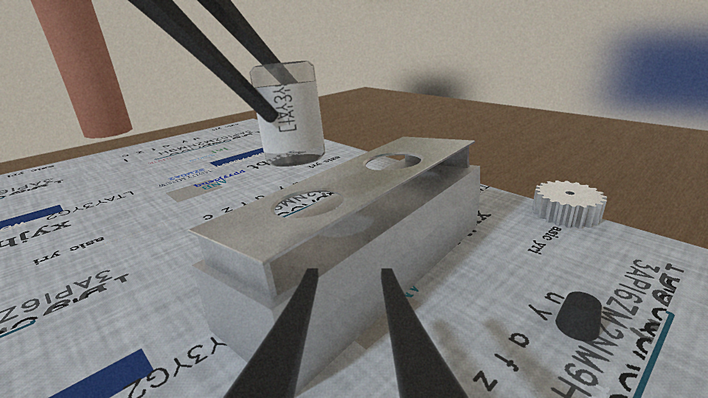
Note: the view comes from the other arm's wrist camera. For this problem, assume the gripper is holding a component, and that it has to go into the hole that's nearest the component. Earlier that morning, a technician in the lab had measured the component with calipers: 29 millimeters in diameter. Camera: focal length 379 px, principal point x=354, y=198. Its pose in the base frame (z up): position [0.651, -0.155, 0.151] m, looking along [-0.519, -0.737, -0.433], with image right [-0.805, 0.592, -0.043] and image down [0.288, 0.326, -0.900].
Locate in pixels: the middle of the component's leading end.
x=296, y=159
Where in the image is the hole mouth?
x=308, y=201
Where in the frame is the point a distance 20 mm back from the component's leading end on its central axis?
x=289, y=118
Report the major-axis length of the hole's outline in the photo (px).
70
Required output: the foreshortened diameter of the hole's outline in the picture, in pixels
25
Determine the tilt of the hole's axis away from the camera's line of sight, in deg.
69
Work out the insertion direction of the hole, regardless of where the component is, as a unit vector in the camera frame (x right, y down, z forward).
[0.13, 0.92, 0.36]
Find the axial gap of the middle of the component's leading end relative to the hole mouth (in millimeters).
24.0
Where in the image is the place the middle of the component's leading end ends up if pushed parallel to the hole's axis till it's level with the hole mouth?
x=304, y=205
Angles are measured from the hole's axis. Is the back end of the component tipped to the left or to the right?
right
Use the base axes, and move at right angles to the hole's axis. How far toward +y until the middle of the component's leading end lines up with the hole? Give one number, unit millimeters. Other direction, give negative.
-2.5
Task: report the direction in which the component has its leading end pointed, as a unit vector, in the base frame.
[0.02, 0.13, -0.99]
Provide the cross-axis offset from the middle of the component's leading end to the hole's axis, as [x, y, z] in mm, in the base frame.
[-3.7, -2.5, -0.2]
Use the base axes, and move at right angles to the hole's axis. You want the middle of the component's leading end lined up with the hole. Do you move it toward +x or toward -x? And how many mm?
3.7 mm -x
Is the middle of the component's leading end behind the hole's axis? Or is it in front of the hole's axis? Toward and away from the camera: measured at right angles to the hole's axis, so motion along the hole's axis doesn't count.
in front
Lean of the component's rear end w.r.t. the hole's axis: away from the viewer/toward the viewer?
away
